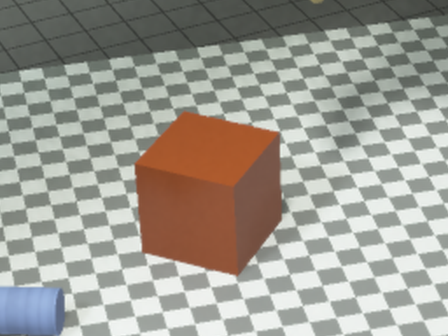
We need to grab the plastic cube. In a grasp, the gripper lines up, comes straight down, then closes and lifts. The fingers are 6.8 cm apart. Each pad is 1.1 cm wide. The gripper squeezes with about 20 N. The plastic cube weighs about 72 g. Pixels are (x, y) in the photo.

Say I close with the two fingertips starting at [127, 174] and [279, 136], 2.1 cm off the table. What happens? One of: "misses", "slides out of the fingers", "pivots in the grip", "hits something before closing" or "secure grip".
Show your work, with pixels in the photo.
Way in: clear.
The fingers overlap it by 2.2 cm from their tips.
They meet a corner or a slope.
That's too steep for friction to hold.
Answer: slides out of the fingers
